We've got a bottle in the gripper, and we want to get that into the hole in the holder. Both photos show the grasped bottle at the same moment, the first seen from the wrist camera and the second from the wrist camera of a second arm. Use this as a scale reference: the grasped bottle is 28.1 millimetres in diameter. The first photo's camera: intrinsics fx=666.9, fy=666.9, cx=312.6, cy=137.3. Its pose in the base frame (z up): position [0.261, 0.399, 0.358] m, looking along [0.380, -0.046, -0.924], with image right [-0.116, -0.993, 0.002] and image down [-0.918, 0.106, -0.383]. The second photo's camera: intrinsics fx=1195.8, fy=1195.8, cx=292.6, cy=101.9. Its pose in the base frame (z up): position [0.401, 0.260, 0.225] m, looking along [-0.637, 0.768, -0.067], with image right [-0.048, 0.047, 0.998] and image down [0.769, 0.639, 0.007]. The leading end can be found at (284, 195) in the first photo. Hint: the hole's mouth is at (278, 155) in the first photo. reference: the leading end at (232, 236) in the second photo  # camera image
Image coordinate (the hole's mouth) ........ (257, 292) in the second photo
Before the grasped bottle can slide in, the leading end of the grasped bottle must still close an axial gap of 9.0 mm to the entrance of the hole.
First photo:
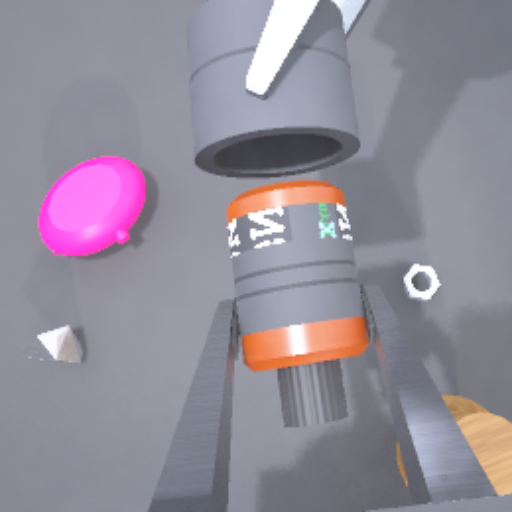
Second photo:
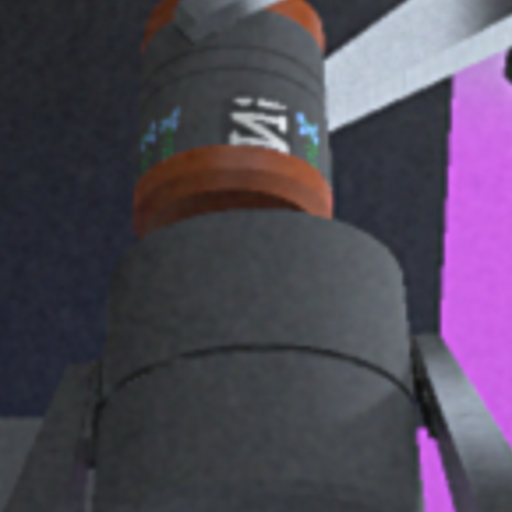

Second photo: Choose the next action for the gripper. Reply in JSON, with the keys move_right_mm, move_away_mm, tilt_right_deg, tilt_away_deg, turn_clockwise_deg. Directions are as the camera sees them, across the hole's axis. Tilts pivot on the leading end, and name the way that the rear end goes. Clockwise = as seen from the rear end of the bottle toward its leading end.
{"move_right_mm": 3.3, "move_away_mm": 0.1, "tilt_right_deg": 0, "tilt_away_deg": 2, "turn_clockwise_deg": 0}

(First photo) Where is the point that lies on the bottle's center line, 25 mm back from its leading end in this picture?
(299, 301)

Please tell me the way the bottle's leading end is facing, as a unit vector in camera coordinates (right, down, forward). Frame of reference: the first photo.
[-0.15, -0.94, 0.31]

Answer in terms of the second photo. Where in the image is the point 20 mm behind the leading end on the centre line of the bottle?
(233, 121)

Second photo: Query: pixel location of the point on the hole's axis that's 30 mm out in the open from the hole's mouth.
(255, 119)

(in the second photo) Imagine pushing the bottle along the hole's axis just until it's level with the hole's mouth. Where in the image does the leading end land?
(232, 292)

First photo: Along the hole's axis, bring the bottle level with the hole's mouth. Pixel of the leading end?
(280, 159)

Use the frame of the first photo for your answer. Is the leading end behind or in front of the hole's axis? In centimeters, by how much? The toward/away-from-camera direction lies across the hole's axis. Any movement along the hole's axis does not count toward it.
0.3 cm behind

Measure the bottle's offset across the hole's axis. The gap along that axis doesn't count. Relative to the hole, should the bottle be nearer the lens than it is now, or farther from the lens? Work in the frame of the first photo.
Nearer
